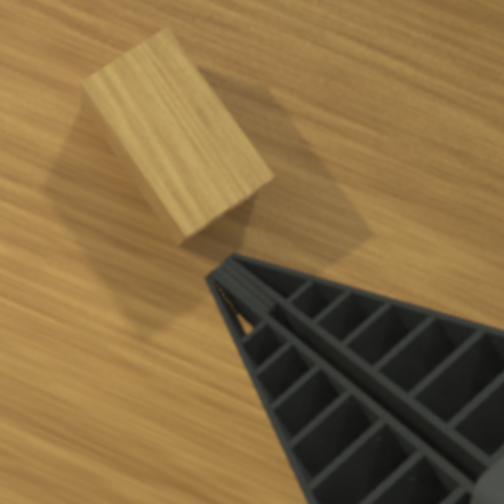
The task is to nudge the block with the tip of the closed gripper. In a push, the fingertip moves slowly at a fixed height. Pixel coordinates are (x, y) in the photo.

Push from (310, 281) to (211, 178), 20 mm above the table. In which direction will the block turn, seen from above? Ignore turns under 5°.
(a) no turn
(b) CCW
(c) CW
a
